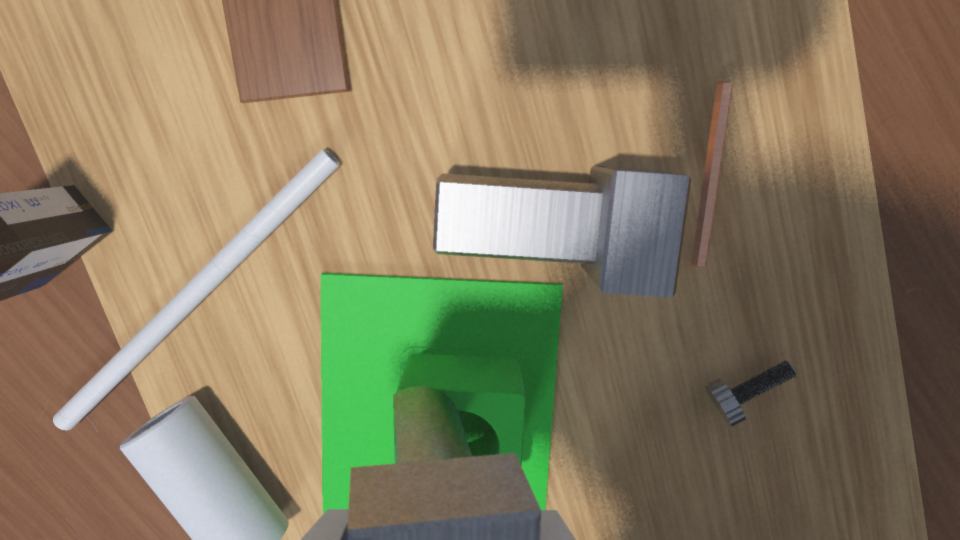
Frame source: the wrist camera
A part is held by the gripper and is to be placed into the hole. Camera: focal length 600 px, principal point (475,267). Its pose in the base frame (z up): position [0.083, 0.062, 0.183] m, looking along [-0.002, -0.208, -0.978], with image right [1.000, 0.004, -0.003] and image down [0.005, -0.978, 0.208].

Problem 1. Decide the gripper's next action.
Tilt the part's rear end 10° left, pivoting on its tip. Roll it 2° clockwise, as seen from its rear end. Move the part 12.1 mm right and 8.3 mm to the far side. Then slide it straight in.

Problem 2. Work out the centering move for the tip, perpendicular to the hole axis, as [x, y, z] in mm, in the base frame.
[10.9, -9.8, 0.0]

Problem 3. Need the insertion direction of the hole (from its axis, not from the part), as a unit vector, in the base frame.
[0.00, 0.00, -1.00]

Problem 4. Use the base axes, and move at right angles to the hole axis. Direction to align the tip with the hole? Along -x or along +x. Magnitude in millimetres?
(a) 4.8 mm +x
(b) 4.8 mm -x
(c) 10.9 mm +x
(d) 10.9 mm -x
c
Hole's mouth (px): (458,450)
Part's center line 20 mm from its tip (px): (424,462)
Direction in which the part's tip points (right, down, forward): [-0.17, -0.22, 0.96]
